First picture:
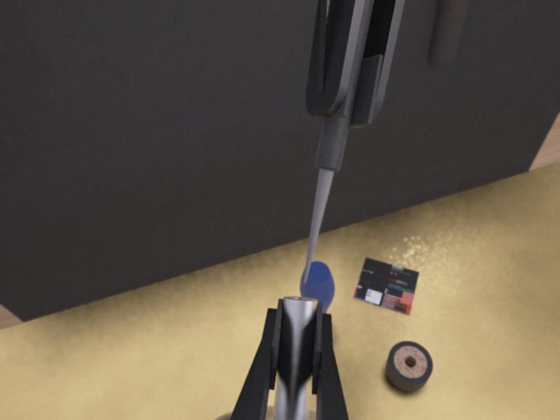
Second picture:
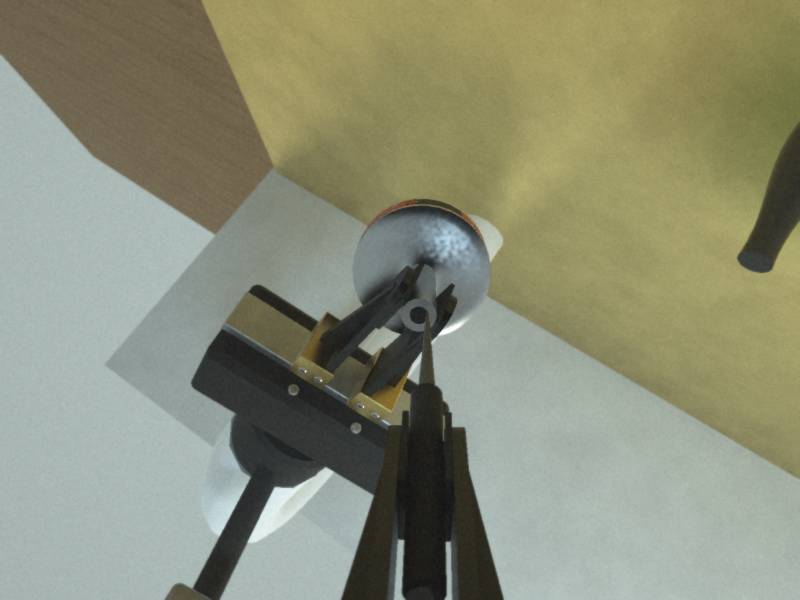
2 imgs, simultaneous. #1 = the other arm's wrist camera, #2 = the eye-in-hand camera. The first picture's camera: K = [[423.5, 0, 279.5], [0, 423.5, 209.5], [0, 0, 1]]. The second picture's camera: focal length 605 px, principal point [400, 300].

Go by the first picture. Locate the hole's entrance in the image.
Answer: [300, 298]
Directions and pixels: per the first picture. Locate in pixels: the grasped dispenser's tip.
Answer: [304, 282]
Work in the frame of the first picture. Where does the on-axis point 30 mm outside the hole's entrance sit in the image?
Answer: [307, 215]
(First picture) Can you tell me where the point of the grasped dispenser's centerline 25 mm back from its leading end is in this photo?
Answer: [317, 216]
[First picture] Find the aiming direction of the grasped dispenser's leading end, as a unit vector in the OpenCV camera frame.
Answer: [-0.19, 0.98, 0.08]
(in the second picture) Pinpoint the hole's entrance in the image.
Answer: [418, 315]
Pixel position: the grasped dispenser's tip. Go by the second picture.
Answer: [427, 313]
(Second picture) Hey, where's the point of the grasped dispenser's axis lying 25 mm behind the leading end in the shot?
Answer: [427, 357]
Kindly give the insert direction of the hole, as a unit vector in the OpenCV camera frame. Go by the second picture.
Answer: [0.05, -0.34, 0.94]
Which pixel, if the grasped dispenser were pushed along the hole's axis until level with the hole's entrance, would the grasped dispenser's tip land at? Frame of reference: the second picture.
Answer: [427, 308]
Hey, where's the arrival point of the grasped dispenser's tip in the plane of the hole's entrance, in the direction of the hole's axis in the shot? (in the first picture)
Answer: [303, 297]
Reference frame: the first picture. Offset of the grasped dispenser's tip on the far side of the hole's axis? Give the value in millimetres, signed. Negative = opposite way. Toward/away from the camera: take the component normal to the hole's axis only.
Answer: +4.0
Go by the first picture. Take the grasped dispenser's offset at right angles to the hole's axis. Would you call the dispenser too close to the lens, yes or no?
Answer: No
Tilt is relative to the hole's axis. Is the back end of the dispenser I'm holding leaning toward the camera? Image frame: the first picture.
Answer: Yes.
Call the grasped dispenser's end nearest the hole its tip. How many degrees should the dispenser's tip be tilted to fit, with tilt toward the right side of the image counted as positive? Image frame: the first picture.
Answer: 7°
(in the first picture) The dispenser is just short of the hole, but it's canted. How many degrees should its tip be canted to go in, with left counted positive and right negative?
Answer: -7°
